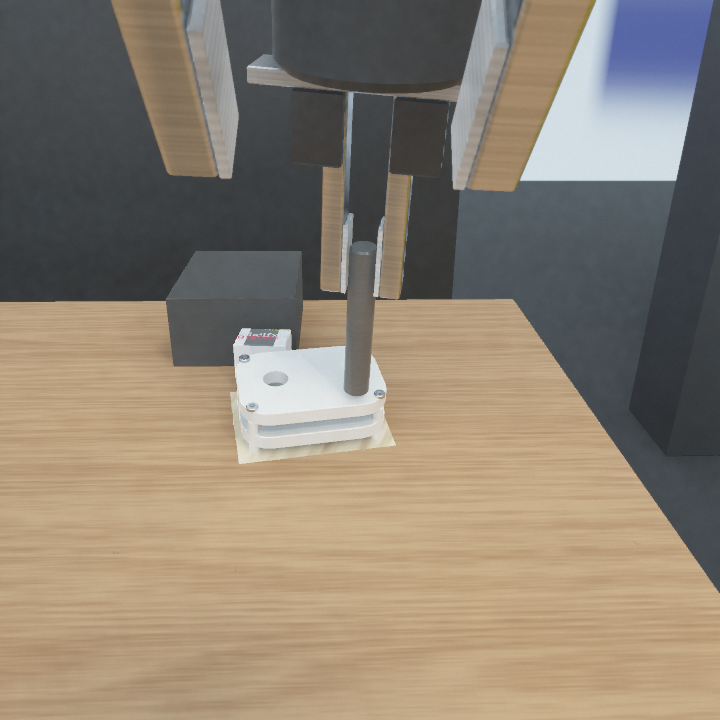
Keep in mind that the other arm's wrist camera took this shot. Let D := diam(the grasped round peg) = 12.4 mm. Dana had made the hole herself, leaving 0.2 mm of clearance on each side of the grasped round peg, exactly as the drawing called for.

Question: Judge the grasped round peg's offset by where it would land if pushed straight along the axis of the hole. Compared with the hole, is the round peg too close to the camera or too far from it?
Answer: Too close
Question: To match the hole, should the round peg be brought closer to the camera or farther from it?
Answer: Farther
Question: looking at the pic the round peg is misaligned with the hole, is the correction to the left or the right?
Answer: to the left
